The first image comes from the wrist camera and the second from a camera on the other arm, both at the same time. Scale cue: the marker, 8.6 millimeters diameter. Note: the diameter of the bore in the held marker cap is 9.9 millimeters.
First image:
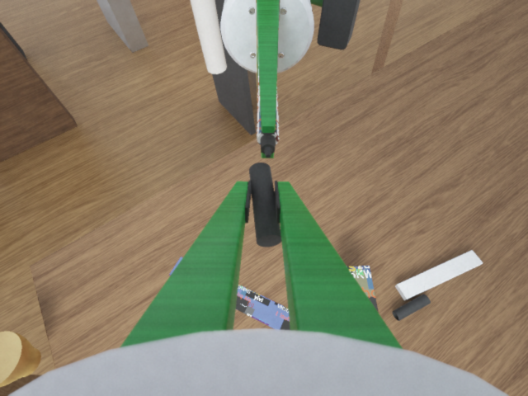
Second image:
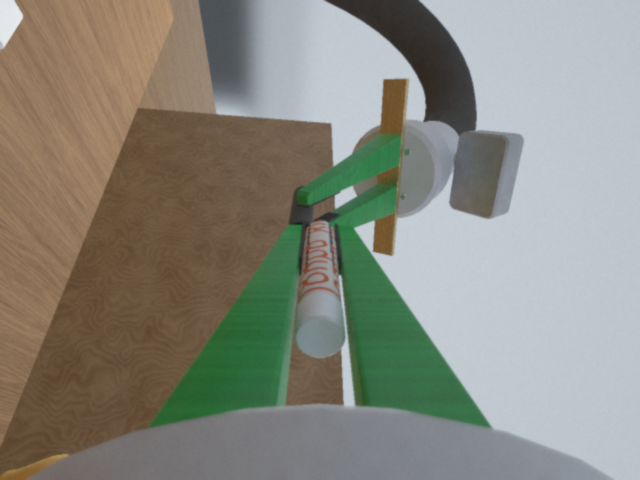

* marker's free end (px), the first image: [268, 156]
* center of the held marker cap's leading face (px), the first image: [259, 169]
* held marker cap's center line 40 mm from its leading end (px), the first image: [268, 232]
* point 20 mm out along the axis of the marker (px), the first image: [268, 185]
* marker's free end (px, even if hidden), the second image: [319, 223]
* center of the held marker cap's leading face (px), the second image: [300, 231]
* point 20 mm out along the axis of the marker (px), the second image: [319, 210]
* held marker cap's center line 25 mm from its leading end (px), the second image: [302, 209]
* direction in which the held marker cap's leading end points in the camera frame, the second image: [0.00, 0.48, -0.87]
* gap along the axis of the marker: 1.0 mm
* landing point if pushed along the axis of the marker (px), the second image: [300, 232]
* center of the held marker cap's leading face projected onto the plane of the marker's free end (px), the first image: [259, 168]
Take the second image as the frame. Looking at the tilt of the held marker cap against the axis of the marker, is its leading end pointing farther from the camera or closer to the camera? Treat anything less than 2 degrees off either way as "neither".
farther
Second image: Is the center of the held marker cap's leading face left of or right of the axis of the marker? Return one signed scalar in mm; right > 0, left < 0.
-9.0
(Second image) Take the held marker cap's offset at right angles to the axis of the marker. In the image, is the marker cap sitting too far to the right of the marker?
No
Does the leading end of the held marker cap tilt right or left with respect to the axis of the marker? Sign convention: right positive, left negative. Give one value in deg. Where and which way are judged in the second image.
0.7
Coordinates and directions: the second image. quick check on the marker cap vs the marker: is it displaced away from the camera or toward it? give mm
away from the camera, 5.2 mm
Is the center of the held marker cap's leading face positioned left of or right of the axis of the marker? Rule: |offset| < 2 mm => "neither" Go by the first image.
left
